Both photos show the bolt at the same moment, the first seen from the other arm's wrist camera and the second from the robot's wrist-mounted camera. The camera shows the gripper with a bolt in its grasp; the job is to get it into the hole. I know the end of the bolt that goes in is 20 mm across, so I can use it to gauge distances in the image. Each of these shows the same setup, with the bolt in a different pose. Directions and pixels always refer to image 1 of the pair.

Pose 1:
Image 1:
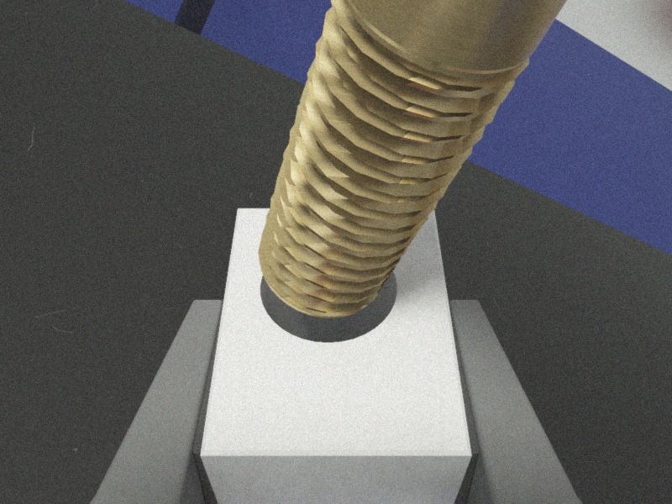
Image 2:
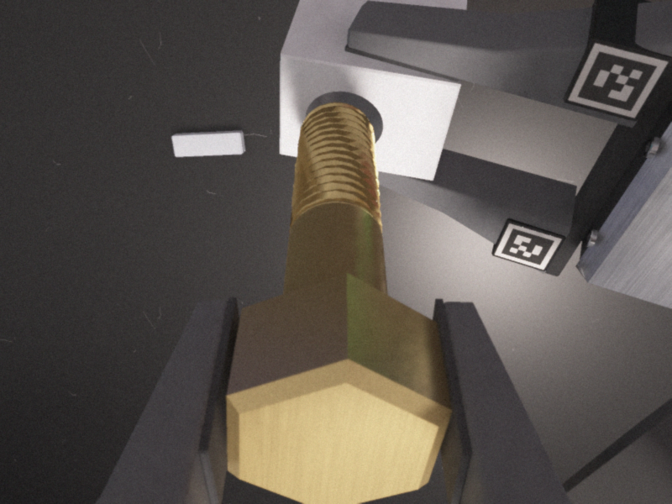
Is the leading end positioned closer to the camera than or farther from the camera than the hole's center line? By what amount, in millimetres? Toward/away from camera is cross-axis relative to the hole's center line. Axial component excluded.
1 mm farther

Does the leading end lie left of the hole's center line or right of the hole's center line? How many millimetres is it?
1 mm left

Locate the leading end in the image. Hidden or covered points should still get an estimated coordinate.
[321, 262]

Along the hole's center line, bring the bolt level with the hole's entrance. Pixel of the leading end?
[321, 278]

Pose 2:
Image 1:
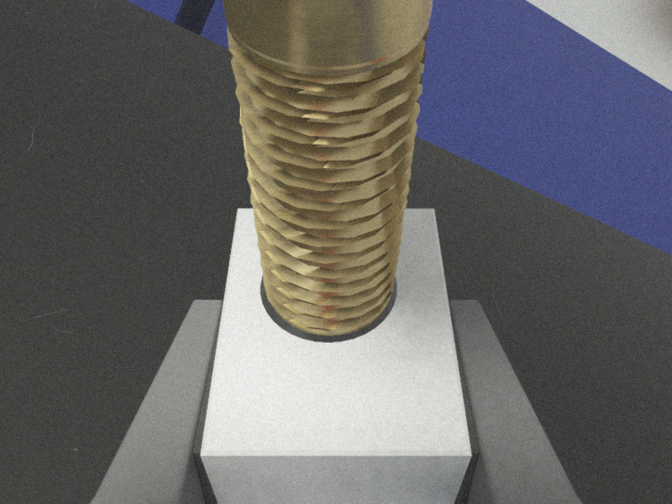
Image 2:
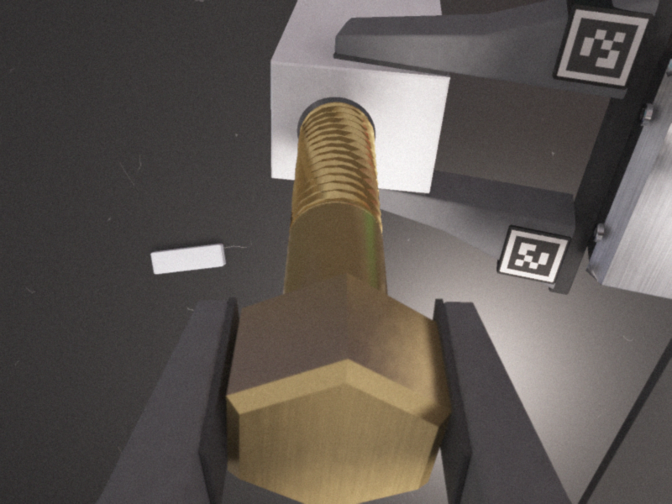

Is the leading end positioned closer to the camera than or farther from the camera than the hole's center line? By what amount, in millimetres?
0 mm

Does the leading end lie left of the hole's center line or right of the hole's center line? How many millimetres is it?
0 mm

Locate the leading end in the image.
[329, 282]

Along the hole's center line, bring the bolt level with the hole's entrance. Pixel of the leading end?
[329, 286]

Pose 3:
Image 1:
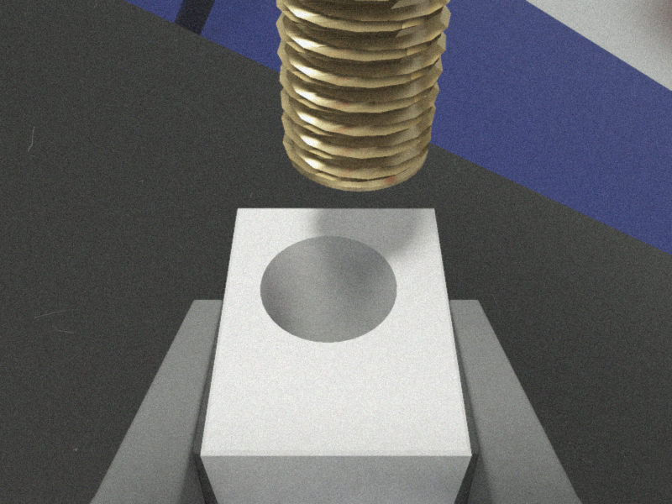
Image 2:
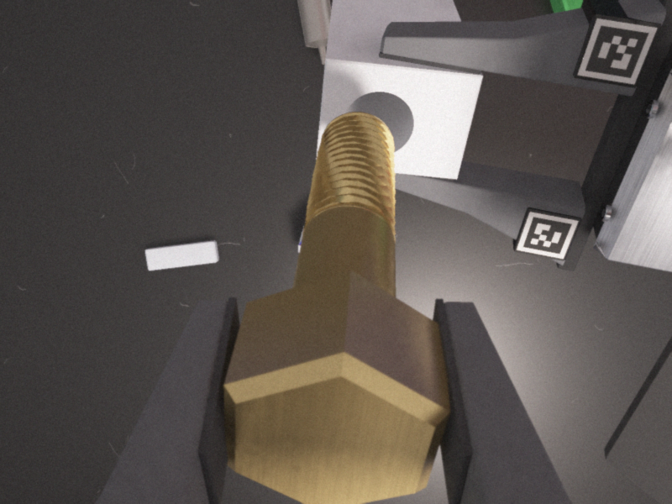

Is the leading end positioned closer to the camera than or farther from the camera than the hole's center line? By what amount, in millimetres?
7 mm farther

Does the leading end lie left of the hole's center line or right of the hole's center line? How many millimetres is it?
4 mm right

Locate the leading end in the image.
[356, 148]

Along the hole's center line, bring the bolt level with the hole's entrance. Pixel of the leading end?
[353, 252]
